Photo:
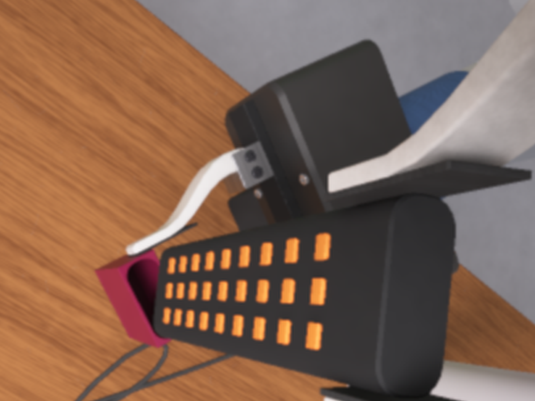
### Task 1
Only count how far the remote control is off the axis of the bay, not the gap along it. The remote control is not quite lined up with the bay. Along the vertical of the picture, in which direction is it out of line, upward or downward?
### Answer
Upward

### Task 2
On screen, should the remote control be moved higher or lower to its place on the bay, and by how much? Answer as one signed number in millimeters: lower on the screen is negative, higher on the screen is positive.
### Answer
-3 mm

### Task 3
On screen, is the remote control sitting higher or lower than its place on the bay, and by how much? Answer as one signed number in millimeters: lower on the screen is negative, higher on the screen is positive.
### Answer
+3 mm

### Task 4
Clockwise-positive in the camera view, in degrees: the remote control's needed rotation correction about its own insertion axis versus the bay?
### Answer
-34°

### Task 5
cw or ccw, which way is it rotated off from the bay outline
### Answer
cw

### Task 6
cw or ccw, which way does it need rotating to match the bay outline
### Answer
ccw

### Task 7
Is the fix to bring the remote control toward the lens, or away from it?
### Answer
Away from the lens, 1 mm.

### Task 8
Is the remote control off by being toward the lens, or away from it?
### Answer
Toward the lens, 1 mm.

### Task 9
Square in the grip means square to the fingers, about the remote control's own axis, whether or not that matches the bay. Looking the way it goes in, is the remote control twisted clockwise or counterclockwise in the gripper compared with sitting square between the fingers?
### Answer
It's twisted clockwise in the gripper.

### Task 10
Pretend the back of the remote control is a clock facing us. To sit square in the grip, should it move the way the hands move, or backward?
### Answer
It should move backward, 5°.

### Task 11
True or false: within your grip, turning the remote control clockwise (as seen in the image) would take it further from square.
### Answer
True
